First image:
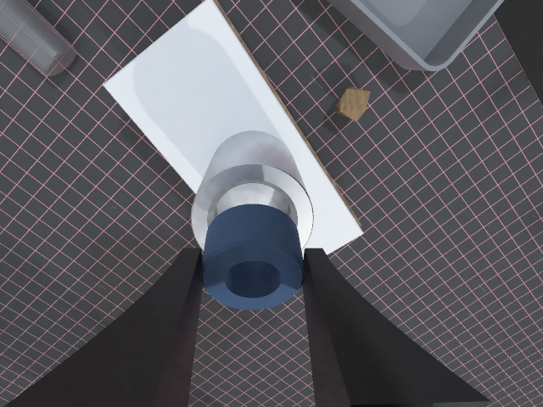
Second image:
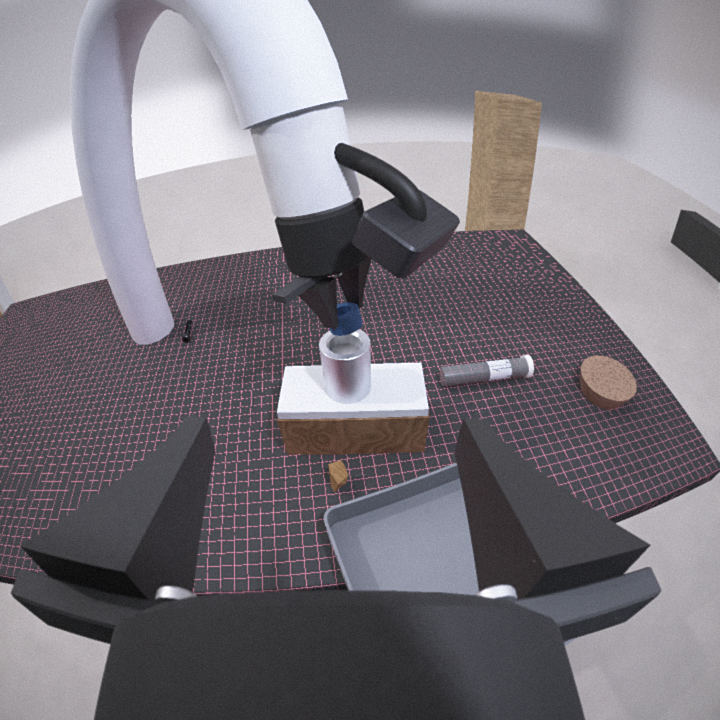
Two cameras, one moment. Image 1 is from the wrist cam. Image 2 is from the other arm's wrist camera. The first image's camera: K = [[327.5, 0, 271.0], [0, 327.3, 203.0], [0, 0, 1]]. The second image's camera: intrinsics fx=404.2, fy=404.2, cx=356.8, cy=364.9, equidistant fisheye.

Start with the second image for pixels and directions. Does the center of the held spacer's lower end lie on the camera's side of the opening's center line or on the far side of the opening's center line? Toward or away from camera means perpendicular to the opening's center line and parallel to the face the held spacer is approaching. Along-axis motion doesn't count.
Camera's side
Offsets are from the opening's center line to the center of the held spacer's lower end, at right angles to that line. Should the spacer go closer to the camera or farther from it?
Farther
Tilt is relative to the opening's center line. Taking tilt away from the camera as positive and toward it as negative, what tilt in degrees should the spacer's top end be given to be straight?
-8°
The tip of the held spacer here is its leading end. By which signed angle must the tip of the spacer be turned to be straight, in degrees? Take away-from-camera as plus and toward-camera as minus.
+8°
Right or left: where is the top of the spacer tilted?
left
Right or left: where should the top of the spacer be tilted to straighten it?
right
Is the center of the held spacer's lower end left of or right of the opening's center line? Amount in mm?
Right, 2.4 mm
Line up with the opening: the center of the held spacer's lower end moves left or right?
Left
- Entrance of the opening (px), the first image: (252, 222)
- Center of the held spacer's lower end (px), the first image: (252, 240)
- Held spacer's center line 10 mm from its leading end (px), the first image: (253, 266)
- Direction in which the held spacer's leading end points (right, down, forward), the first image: [-0.05, -0.60, 0.80]
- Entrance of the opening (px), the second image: (344, 342)
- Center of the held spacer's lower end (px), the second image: (346, 326)
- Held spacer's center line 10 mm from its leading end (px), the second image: (343, 315)
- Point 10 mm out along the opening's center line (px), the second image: (343, 333)
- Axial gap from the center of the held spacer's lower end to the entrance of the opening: 18.3 mm
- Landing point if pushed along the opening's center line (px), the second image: (347, 343)
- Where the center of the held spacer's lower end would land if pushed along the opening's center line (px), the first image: (253, 213)
